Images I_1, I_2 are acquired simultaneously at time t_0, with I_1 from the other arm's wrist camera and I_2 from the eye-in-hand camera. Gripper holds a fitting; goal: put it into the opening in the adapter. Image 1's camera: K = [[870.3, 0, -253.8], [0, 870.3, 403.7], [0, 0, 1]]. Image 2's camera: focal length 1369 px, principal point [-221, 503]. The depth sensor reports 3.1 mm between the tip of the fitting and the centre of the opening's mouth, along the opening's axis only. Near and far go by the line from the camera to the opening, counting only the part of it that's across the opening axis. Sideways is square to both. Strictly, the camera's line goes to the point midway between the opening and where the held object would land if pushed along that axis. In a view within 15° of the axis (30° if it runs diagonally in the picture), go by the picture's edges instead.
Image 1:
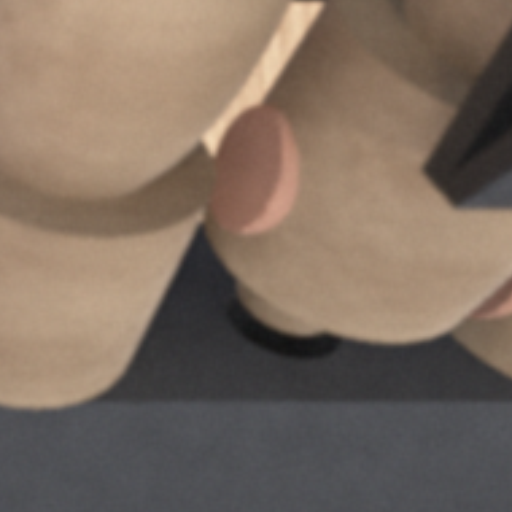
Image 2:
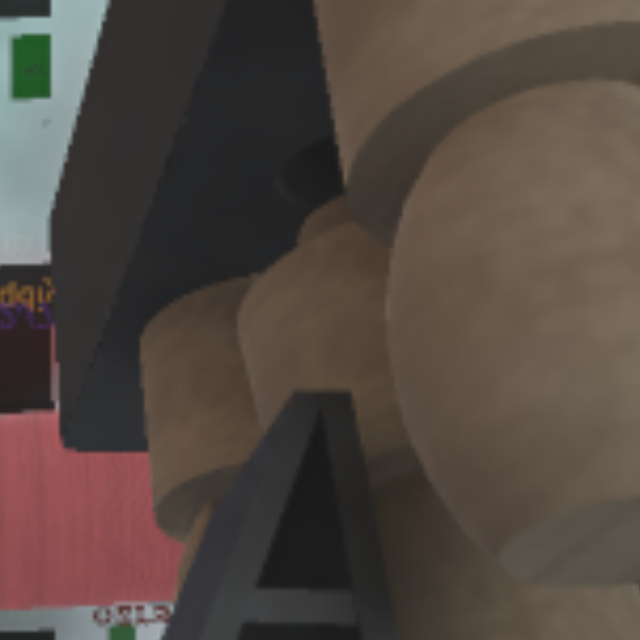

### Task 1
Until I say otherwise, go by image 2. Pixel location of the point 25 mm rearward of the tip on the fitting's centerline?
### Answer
[459, 556]
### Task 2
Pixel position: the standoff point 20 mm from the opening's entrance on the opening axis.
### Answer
[388, 434]
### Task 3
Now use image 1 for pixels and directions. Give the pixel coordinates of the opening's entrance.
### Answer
[282, 318]
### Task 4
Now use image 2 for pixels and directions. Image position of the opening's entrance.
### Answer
[344, 172]
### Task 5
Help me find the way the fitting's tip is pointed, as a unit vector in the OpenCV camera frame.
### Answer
[-0.06, -0.88, 0.46]
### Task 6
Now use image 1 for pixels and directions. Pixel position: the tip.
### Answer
[285, 296]
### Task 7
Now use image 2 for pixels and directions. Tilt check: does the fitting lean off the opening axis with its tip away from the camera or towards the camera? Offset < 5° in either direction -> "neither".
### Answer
neither
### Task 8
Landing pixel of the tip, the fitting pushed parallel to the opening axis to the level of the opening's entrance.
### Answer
[347, 186]
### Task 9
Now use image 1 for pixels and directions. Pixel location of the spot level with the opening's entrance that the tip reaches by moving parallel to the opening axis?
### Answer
[266, 325]
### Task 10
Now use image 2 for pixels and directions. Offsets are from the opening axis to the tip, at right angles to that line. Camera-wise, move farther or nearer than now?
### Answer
Nearer
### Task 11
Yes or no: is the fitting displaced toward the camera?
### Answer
No
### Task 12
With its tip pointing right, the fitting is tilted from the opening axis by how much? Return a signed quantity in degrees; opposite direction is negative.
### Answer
-6
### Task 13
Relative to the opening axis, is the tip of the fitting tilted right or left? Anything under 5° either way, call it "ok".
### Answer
Left
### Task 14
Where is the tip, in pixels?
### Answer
[354, 223]
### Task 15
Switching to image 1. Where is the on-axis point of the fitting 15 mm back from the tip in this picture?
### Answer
[426, 131]
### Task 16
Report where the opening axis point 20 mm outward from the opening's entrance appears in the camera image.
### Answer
[440, 81]
